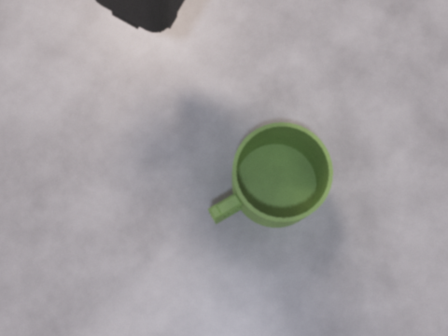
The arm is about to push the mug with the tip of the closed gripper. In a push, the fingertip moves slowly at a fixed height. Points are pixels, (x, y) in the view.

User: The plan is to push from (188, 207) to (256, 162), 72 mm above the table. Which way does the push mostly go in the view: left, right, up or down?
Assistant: right

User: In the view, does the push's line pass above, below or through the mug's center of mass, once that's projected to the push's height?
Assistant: Above it

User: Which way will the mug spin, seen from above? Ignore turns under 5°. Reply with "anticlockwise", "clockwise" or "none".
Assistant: clockwise
